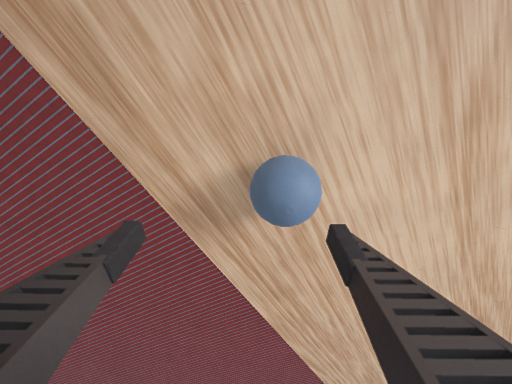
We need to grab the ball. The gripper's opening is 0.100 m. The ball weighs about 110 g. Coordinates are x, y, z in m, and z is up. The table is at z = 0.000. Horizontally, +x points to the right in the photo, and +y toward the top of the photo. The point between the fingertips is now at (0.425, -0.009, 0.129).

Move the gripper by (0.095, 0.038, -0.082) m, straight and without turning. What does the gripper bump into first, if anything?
Nothing

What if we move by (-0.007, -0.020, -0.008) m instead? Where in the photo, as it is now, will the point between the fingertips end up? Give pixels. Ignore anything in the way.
(227, 249)

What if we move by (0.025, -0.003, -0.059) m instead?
(274, 187)
